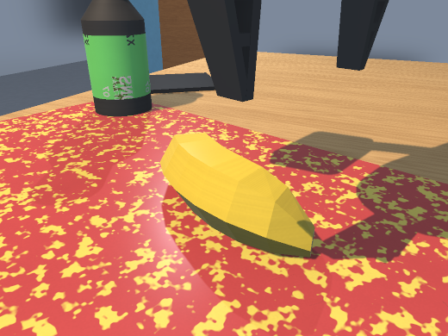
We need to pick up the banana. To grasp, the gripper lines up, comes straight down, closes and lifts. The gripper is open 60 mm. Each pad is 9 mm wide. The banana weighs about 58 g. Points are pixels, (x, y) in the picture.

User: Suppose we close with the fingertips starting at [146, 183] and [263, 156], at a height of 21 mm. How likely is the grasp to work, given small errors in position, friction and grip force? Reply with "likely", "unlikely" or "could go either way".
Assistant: could go either way
